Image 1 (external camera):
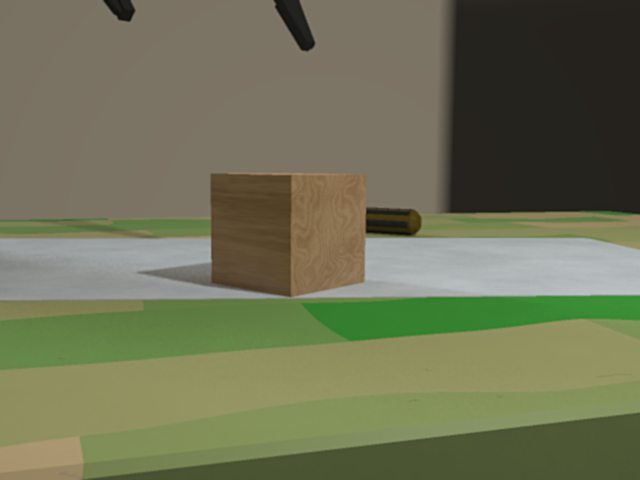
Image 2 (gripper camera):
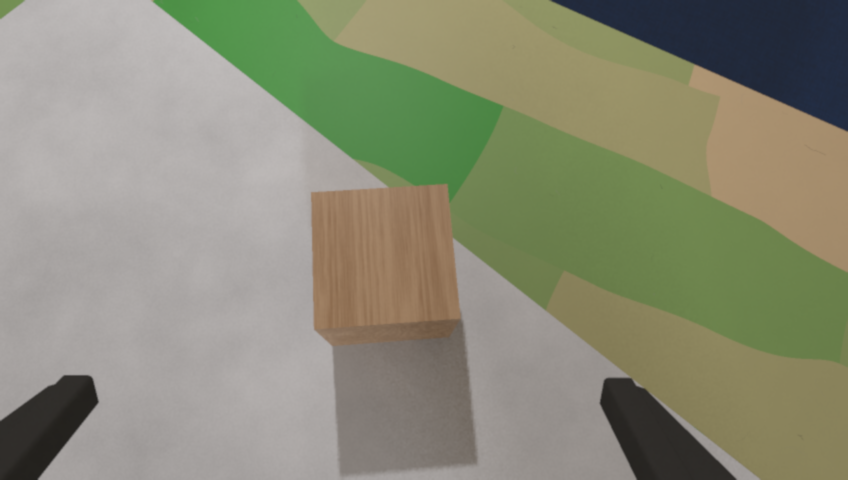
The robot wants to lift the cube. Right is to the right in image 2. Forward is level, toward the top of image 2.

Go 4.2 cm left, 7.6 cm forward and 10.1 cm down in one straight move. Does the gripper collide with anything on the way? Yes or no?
Yes
